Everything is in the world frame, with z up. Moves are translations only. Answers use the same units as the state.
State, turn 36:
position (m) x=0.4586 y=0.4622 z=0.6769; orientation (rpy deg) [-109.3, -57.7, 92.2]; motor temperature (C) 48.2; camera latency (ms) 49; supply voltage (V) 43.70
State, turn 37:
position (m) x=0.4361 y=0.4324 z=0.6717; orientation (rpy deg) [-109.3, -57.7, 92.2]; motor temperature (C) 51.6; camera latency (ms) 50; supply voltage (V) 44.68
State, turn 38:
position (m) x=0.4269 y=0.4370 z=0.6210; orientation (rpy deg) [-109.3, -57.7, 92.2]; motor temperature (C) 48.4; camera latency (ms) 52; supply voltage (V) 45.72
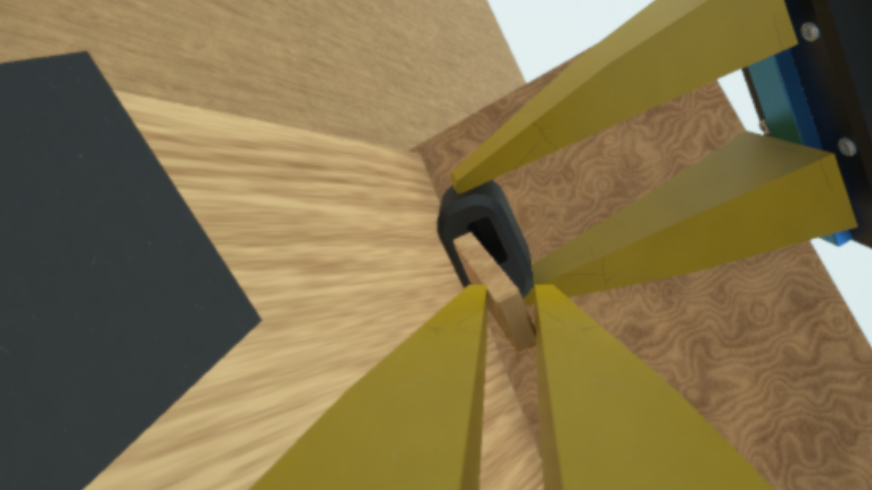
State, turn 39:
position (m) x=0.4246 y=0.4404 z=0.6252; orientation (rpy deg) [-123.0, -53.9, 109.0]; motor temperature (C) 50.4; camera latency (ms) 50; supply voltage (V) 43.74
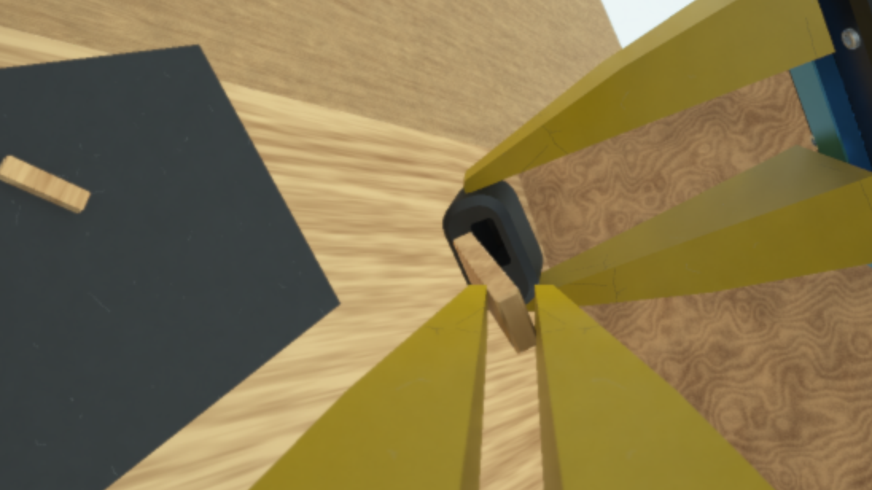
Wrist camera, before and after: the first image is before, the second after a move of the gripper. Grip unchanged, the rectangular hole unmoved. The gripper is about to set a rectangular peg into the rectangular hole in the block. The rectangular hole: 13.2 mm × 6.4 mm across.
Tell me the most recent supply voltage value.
43.74 V
